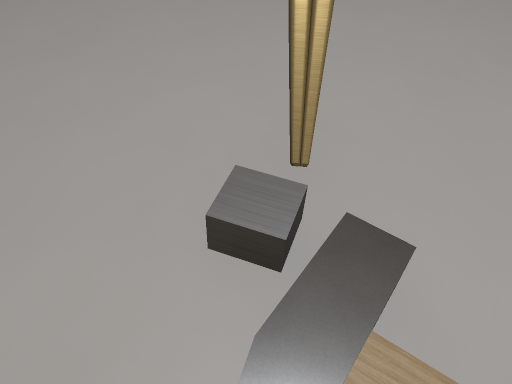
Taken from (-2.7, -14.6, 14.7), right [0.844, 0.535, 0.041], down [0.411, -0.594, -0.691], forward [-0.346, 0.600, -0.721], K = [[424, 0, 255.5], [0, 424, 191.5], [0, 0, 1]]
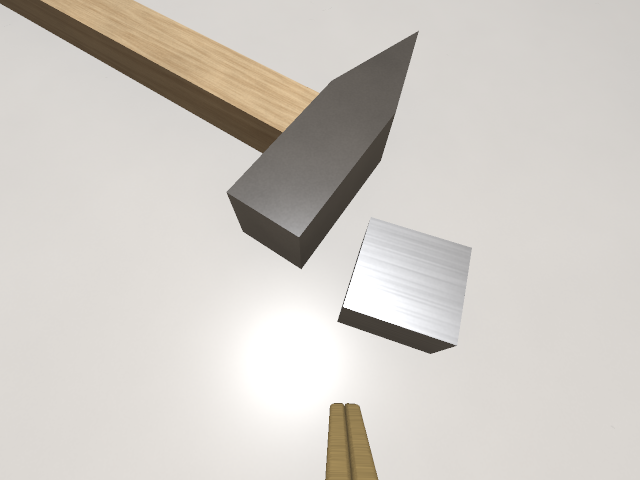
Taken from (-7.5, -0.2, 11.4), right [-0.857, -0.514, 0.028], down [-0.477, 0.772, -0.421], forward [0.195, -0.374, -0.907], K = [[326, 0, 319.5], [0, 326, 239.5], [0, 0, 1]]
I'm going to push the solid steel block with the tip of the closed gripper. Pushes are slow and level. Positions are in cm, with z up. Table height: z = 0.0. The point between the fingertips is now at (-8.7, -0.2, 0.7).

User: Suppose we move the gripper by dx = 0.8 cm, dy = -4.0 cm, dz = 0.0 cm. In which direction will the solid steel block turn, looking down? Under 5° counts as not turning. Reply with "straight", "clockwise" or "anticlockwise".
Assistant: clockwise

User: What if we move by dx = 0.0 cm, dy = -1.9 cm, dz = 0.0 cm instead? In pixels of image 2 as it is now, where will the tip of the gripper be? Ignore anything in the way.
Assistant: (373, 355)
